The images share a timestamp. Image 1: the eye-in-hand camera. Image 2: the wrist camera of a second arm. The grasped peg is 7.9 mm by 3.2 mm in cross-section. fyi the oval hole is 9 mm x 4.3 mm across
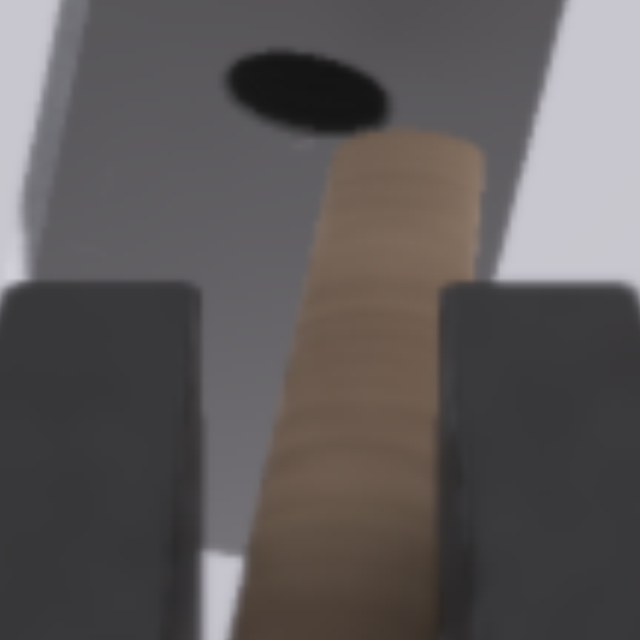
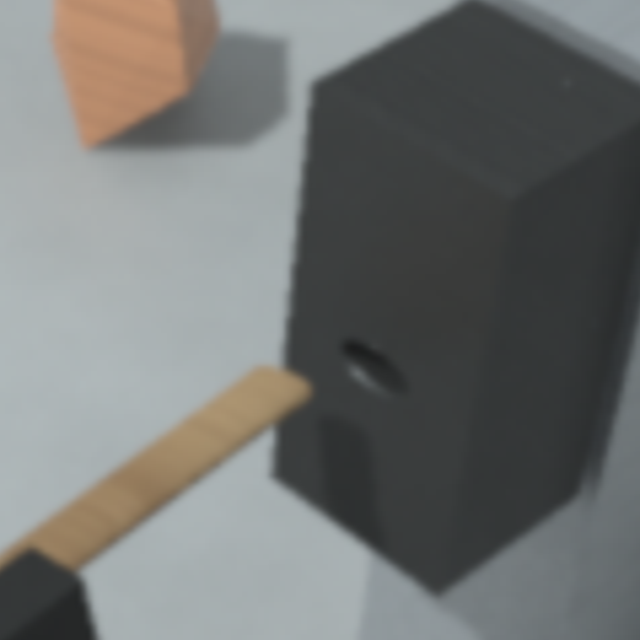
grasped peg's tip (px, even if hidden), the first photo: x=409, y=154
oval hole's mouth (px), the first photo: x=308, y=94
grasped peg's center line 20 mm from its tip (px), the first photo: x=383, y=315
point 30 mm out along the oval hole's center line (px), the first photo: x=297, y=342
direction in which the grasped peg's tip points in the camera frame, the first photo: [0.09, -0.31, 0.95]
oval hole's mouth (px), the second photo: x=374, y=369
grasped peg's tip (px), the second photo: x=286, y=379
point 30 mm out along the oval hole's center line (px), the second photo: x=163, y=503
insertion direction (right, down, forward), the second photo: [0.76, -0.47, 0.46]
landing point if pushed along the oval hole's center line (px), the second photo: x=335, y=349
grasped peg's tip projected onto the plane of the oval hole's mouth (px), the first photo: x=407, y=101
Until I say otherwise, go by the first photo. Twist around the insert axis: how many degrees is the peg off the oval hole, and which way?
12°, counterclockwise
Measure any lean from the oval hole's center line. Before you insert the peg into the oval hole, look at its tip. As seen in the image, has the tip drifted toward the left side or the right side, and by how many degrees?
The right side, 4 degrees
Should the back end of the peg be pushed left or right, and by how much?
Right, 4°
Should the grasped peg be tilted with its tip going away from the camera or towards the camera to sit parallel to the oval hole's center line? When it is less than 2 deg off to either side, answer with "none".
none
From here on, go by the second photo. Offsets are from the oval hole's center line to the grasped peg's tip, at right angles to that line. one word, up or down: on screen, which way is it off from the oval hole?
up
